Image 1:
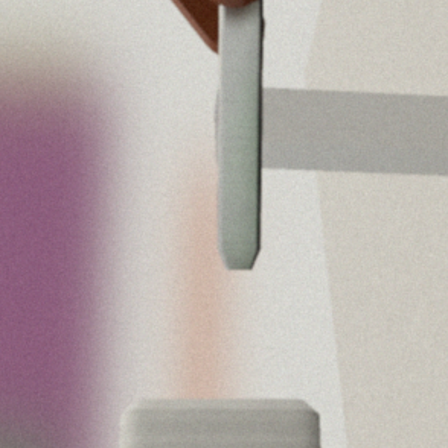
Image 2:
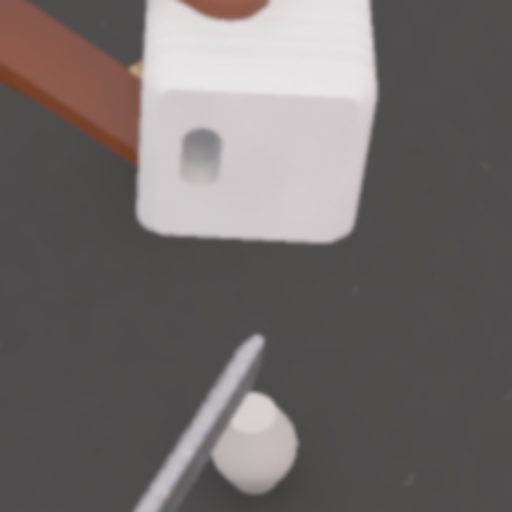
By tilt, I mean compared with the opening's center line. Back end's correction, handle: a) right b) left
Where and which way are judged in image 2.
a

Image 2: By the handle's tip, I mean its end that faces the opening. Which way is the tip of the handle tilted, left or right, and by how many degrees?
Right, 26 degrees

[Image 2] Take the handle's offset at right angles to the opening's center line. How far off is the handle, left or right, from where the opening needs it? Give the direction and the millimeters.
7.5 mm right

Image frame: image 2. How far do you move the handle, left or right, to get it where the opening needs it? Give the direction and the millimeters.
7.5 mm left

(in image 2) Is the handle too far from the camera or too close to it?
Too far from the camera, by 5.4 mm.

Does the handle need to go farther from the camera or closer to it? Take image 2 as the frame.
Closer to the camera, by 5.4 mm.

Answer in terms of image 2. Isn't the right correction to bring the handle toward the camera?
Yes
